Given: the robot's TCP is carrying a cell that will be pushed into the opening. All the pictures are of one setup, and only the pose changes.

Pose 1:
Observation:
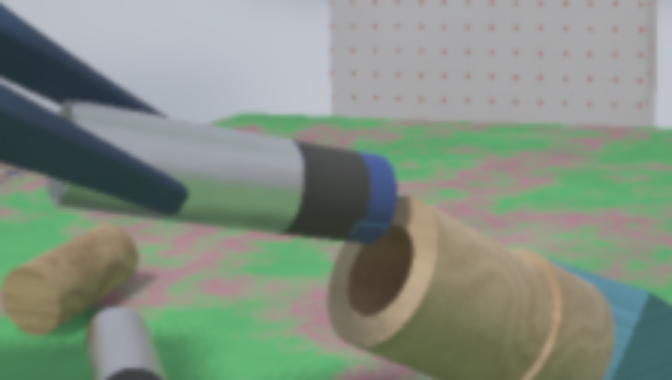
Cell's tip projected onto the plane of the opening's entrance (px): (391, 209)
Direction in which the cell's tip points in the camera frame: [0.76, 0.18, 0.62]

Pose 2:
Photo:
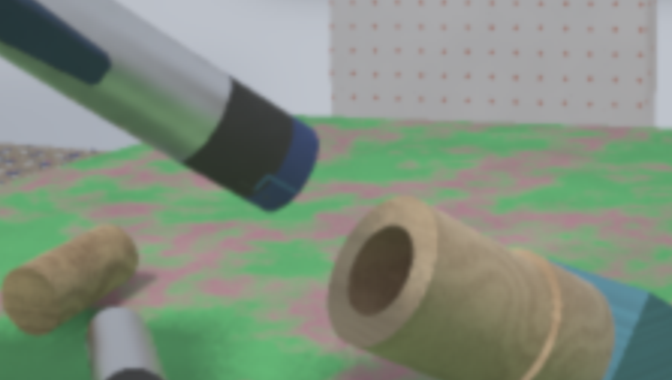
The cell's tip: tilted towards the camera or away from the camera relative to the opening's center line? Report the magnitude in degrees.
Away, 0.6°
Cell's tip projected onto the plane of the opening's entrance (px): (388, 223)
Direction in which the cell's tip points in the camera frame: [0.65, 0.49, 0.58]

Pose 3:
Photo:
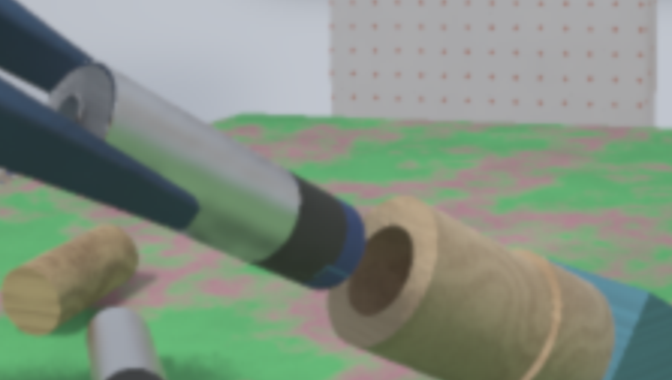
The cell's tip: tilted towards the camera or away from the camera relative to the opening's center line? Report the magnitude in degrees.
Away, 18.4°
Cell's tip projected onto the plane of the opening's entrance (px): (374, 268)
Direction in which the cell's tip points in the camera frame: [0.45, 0.40, 0.80]

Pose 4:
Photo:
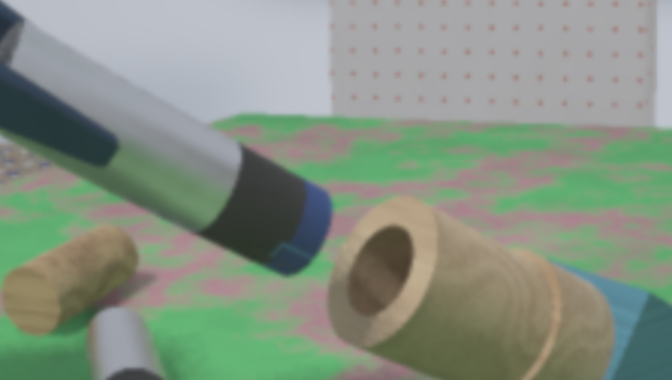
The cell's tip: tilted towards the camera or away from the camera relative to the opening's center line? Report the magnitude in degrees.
0.0°
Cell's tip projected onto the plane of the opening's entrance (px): (379, 270)
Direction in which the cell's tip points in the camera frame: [0.67, 0.46, 0.58]

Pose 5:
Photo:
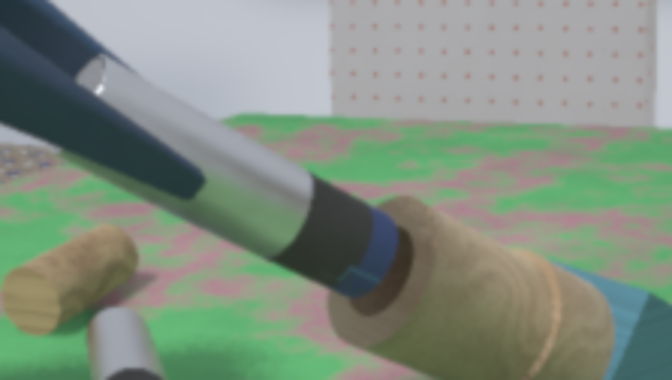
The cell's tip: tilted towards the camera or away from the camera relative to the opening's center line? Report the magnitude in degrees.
0.0°
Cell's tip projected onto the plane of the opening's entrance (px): (385, 264)
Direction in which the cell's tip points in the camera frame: [0.67, 0.46, 0.58]

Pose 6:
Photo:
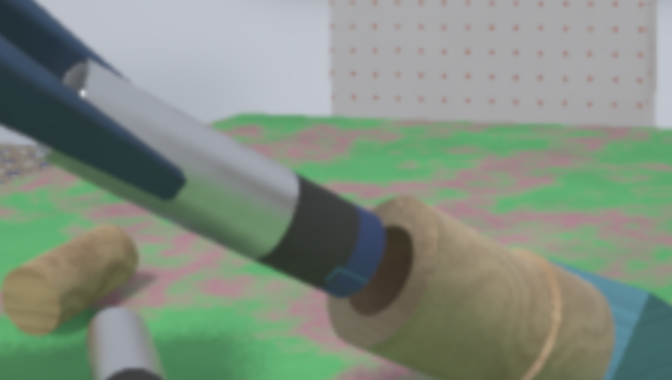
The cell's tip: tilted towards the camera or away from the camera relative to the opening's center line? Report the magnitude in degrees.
Towards, 0.2°
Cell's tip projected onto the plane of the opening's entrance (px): (379, 267)
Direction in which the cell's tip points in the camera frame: [0.68, 0.45, 0.58]

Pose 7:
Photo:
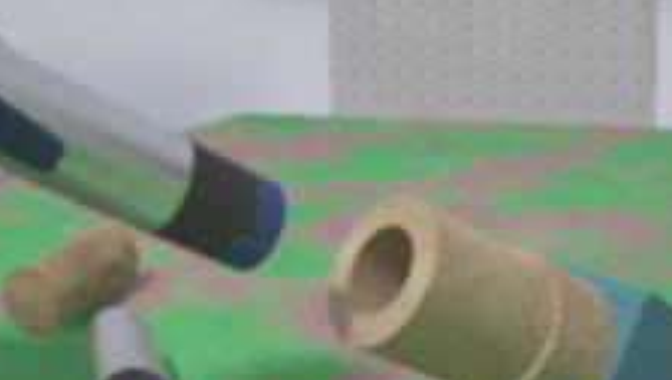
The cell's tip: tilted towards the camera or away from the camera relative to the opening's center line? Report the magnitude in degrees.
Away, 4.3°
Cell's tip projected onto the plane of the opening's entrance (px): (362, 277)
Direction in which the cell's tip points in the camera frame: [0.64, 0.42, 0.65]

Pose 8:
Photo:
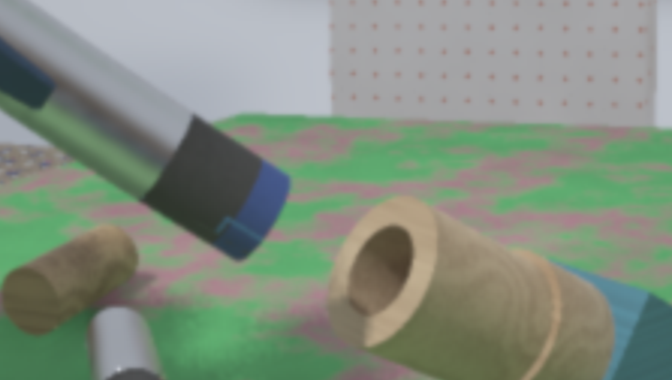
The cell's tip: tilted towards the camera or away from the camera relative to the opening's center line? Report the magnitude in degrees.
Towards, 12.9°
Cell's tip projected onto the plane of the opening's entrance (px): (385, 278)
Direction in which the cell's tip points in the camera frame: [0.75, 0.55, 0.37]
